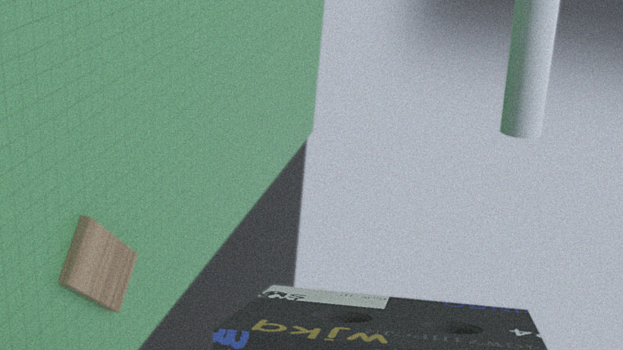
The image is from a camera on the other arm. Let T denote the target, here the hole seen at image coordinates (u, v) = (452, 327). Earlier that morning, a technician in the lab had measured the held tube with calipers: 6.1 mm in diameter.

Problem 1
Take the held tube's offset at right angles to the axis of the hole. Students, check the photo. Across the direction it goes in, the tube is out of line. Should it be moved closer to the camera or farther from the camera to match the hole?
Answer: Closer
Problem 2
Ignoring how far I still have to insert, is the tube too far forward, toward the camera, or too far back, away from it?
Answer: It's too far back.
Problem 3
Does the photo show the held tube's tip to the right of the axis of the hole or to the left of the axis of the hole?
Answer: right
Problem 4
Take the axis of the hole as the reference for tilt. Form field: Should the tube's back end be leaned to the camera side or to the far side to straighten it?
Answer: The back end should be leaned 18° to the far side.
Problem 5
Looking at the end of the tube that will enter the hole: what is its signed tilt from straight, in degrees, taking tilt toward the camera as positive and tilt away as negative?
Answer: -18°
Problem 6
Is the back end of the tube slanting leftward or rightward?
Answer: It slants rightward.
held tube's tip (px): [520, 132]
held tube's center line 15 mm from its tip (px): [533, 32]
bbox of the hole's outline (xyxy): [425, 321, 478, 333]
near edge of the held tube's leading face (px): [520, 138]
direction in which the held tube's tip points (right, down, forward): [-0.04, 0.92, 0.39]
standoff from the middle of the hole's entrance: 30 mm
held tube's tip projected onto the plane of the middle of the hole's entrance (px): [502, 330]
